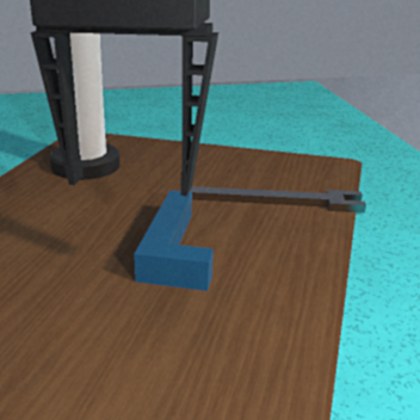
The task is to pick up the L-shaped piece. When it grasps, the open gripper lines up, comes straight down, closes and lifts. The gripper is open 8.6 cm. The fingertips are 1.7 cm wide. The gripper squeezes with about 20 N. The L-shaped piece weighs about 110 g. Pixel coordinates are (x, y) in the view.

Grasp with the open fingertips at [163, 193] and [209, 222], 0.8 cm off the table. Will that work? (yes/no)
no
